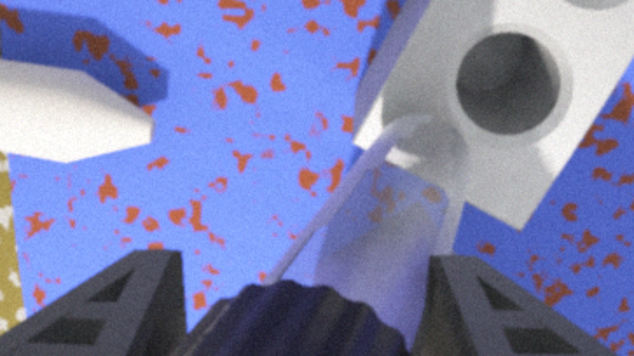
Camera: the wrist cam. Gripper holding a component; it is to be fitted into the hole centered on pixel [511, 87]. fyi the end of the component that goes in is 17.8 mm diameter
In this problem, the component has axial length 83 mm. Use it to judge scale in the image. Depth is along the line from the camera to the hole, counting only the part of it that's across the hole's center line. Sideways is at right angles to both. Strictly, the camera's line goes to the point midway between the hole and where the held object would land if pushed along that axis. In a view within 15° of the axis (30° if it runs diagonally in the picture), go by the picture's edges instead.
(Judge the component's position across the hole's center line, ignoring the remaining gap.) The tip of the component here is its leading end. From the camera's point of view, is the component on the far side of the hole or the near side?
The far side
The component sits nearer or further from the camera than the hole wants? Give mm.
Further, 3 mm.
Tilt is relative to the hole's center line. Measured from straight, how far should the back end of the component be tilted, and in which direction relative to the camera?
8°, away from the camera
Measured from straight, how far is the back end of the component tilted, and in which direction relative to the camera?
8°, toward the camera
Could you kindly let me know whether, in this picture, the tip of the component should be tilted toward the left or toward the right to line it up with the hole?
The tip should be tilted toward the left.
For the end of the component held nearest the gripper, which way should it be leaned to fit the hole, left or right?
right
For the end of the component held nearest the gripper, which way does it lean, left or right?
left
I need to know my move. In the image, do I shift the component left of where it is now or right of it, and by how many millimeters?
Right of it, 20 mm
